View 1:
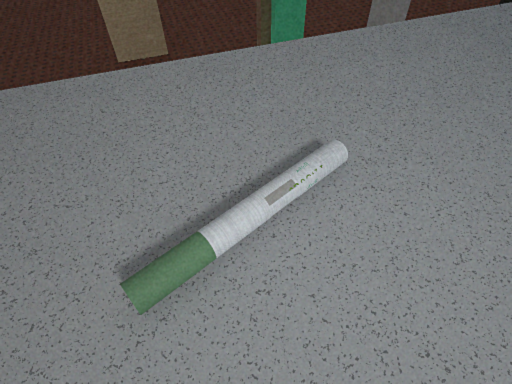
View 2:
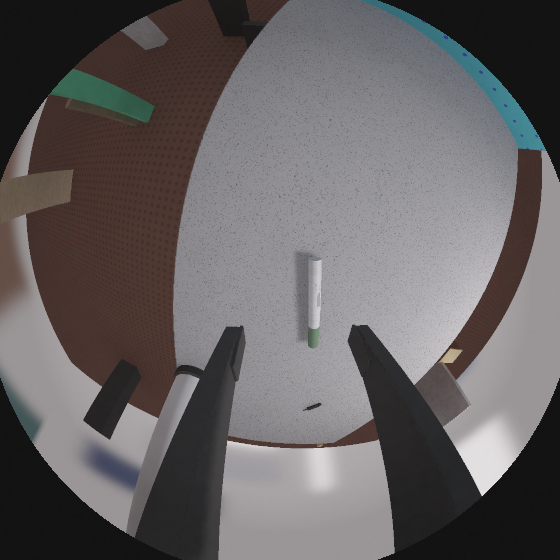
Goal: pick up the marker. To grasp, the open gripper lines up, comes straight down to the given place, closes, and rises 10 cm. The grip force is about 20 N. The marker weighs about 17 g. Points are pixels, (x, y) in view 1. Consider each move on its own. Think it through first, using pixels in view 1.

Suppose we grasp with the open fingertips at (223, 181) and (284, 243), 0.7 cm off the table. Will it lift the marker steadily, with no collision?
Way in: clear.
The fingers overlap it by 0.9 cm from their tips.
Width at the pads: 1.6 cm
Once gripped, the pads press on it head-on.
Weight: about 17 g
Center of mass: (251, 212), 0.2 cm horizontally from the middle of where it's gripped
The pads can hold that.
Answer: Yes.

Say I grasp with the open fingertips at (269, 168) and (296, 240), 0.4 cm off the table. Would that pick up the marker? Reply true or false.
Way in: clear.
The fingers overlap it by 1.2 cm from their tips.
Width at the pads: 2.3 cm
Once gripped, the pads press on it head-on.
Weight: about 17 g
Center of mass: (251, 212), 2.1 cm horizontally from the middle of where it's gripped
The pads can hold that.
Answer: true
